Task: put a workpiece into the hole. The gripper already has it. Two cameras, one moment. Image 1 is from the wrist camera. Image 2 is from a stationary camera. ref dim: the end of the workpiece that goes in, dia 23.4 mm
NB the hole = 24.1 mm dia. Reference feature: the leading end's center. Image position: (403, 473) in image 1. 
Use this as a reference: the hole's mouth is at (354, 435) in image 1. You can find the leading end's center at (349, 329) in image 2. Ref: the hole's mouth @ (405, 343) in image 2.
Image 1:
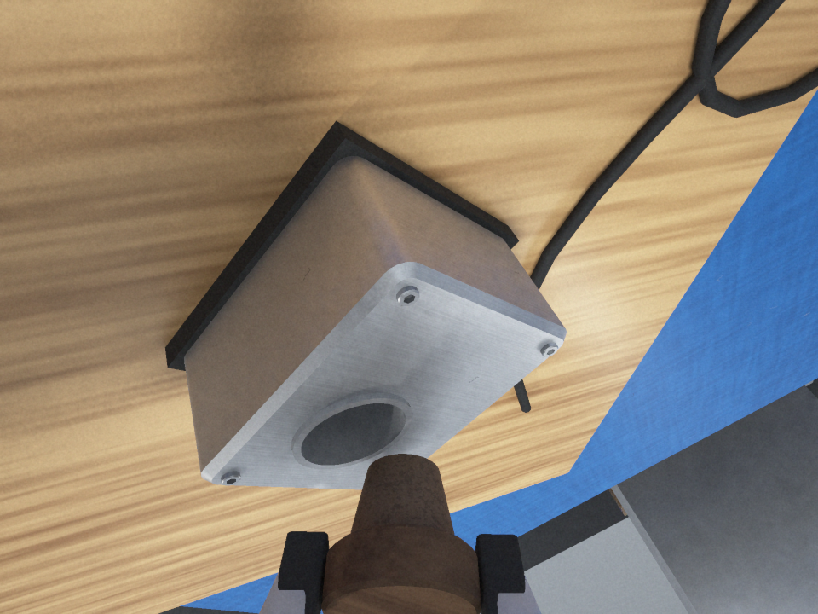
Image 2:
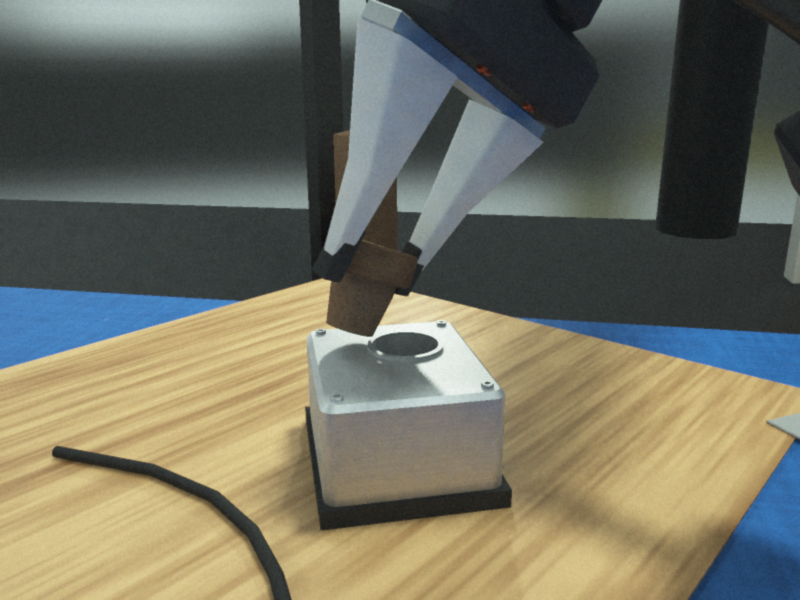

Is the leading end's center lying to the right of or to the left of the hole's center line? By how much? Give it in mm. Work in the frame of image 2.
20.2 mm left
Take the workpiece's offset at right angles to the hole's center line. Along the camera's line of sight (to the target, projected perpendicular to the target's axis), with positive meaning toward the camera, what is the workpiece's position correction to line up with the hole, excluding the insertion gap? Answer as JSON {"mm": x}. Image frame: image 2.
{"mm": 3.5}
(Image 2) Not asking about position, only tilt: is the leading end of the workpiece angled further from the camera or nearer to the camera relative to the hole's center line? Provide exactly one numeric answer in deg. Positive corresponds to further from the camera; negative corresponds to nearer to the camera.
-12
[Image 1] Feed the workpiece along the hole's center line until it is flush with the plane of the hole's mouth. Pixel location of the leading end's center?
(397, 457)
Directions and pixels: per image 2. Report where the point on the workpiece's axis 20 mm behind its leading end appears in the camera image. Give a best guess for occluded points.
(365, 276)
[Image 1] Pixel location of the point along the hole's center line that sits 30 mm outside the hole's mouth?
(400, 570)
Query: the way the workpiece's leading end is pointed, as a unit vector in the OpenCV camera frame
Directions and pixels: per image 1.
[0.01, -0.68, 0.73]
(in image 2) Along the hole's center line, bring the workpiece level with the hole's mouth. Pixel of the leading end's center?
(349, 340)
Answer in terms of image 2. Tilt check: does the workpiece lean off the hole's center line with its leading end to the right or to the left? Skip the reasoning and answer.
Left
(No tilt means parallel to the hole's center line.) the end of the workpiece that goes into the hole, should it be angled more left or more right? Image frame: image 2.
right
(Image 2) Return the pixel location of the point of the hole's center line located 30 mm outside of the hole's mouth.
(405, 263)
